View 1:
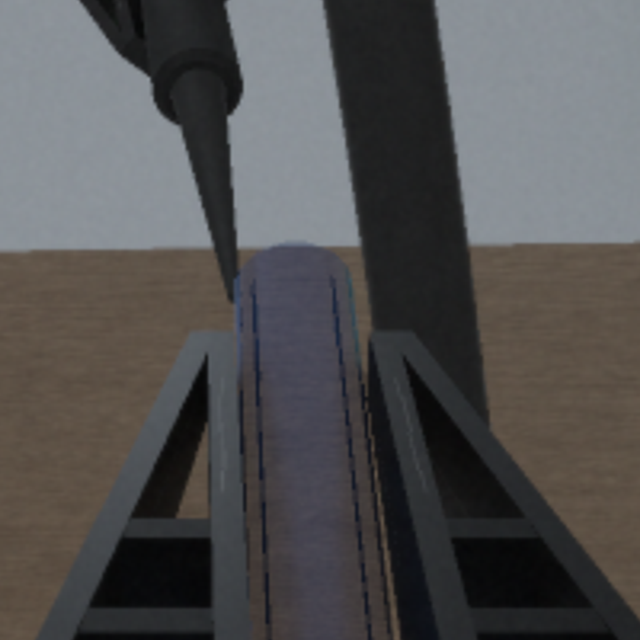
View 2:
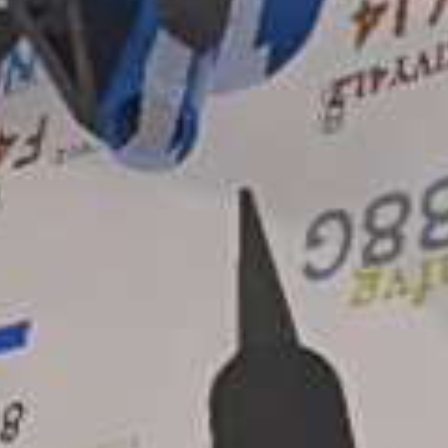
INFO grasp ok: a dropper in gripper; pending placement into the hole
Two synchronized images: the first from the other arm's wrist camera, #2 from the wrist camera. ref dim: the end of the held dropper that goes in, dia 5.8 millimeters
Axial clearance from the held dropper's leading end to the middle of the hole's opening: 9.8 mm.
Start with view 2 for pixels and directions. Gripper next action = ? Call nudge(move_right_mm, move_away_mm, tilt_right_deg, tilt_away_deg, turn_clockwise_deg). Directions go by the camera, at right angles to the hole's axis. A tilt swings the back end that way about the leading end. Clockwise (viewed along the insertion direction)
nudge(-10.1, -0.1, -7, 2, 0)
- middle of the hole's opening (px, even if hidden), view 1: [293, 287]
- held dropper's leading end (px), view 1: [234, 298]
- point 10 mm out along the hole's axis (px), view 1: [287, 212]
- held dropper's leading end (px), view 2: [245, 192]
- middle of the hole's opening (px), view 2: [148, 125]
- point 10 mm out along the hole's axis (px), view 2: [135, 163]
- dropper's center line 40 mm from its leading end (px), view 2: [276, 402]
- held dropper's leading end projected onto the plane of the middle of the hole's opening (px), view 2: [253, 154]
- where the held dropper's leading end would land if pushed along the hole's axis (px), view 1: [236, 373]
